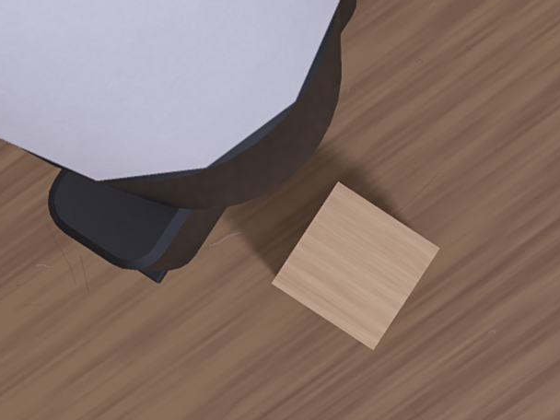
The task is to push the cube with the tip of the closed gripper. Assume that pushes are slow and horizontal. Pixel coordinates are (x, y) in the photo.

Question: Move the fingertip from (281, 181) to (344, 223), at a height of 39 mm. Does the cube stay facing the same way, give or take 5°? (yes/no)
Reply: no
